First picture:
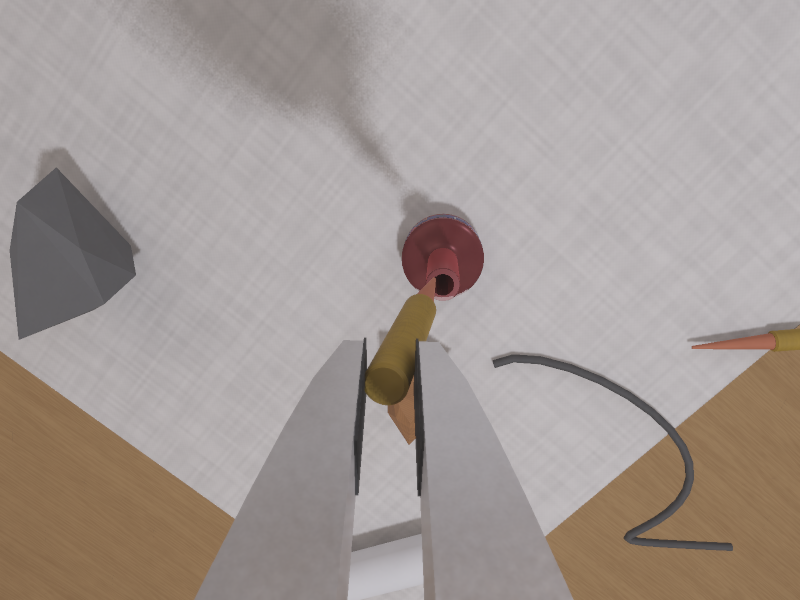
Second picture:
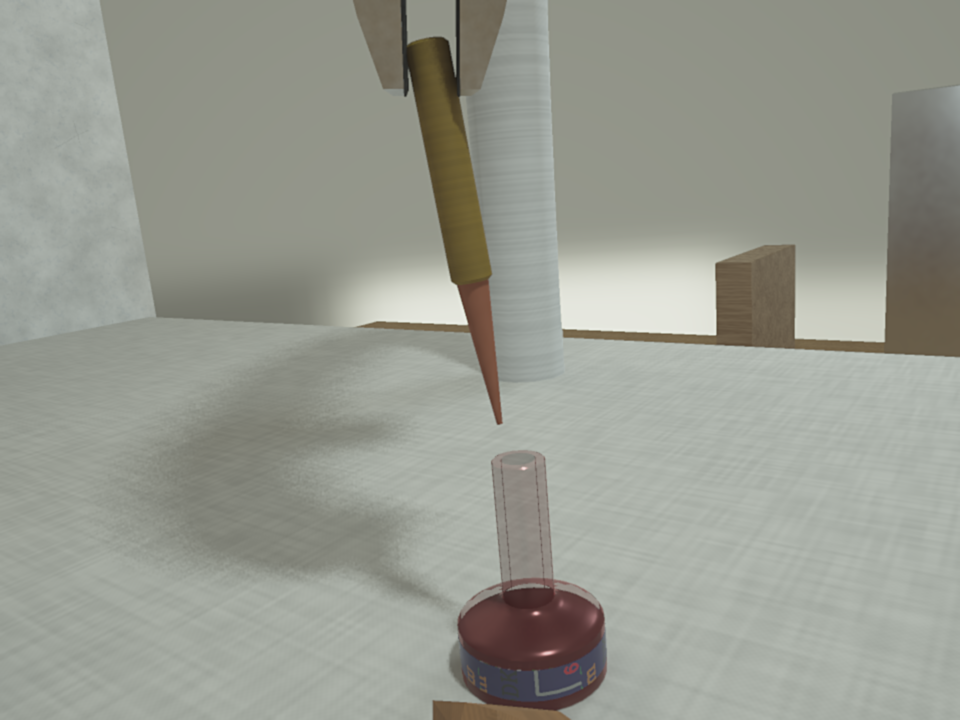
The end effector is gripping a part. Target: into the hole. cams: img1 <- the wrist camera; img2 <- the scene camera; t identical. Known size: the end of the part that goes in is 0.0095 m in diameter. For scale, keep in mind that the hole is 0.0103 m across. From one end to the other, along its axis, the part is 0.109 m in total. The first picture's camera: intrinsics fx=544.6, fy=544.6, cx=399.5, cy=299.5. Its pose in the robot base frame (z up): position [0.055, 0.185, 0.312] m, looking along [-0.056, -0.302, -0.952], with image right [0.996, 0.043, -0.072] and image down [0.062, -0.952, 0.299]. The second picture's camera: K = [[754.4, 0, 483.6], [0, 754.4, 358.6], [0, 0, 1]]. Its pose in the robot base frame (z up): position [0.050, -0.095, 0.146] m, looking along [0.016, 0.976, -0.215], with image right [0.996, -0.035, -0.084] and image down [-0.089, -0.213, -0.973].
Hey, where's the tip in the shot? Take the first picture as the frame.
[433, 279]

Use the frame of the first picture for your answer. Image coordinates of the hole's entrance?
[442, 284]

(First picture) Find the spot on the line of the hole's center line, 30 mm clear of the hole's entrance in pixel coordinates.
[443, 304]

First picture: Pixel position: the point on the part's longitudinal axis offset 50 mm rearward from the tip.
[417, 314]

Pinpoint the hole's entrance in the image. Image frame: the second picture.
[518, 458]

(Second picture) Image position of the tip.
[499, 423]

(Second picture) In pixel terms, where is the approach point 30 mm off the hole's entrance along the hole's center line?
[510, 360]

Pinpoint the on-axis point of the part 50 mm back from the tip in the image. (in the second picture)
[467, 258]

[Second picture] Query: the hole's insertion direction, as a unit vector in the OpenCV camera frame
[0.08, 0.97, 0.22]

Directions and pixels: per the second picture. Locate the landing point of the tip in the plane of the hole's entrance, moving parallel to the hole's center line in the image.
[502, 454]

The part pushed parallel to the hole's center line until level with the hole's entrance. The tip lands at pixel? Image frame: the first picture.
[434, 274]

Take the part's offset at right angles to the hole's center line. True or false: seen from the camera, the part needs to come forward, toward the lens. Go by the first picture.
False

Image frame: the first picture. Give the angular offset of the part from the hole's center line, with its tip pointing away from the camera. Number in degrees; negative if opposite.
1

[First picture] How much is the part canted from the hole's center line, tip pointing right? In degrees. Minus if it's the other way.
6

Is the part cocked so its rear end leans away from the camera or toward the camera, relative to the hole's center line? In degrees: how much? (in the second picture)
0°
